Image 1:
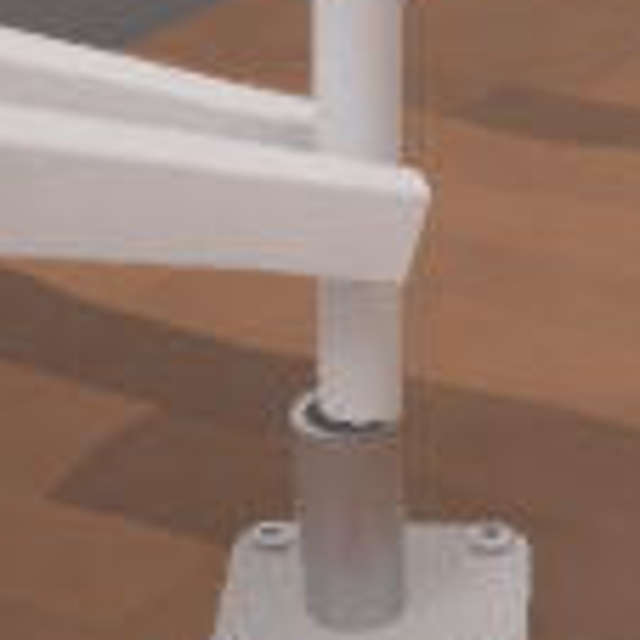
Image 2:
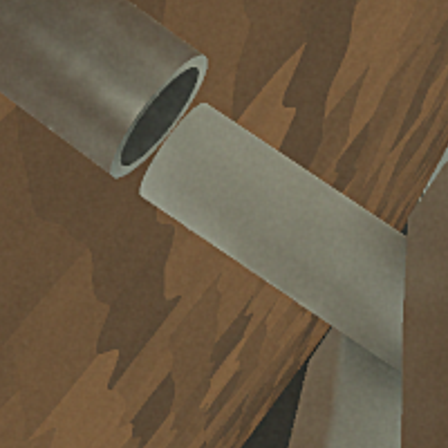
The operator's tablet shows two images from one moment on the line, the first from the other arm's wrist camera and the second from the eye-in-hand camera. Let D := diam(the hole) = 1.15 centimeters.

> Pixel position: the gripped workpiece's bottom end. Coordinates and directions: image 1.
(360, 403)
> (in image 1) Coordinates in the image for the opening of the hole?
(346, 411)
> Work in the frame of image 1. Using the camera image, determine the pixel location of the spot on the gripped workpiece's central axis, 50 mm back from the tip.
(358, 30)
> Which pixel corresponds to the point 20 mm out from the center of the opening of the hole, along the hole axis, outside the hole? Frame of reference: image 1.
(340, 273)
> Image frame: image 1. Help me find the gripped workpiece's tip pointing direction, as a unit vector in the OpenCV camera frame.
[-0.06, 0.87, 0.49]
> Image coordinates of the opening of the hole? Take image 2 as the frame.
(160, 116)
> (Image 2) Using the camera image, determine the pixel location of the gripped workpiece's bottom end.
(174, 149)
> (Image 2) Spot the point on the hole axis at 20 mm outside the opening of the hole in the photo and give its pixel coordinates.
(331, 242)
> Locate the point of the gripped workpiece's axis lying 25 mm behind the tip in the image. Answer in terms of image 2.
(392, 296)
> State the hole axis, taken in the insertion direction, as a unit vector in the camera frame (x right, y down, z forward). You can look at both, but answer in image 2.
[-0.81, -0.58, 0.11]
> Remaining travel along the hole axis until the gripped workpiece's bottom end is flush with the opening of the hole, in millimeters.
2.4 mm
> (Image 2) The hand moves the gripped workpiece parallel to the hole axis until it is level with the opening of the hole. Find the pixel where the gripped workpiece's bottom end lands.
(154, 134)
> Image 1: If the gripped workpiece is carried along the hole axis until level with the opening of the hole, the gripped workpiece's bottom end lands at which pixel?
(361, 420)
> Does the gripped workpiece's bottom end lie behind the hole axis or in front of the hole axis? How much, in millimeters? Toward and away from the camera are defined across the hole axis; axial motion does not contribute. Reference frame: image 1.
in front, 2.4 mm
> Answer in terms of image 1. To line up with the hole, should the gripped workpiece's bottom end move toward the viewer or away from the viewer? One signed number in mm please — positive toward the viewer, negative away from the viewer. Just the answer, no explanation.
-2.4
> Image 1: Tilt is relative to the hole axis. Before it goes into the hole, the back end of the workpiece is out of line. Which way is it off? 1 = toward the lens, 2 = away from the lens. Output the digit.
2
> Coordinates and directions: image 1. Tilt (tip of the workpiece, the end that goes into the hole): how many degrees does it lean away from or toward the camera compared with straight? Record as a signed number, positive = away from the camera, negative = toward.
-2°
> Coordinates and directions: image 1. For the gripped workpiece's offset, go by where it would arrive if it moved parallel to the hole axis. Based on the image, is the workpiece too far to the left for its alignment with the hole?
No
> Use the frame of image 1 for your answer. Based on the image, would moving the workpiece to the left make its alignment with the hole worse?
No
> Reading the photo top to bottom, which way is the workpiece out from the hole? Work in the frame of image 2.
Toward the bottom
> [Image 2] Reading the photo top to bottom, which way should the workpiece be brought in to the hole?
Toward the top
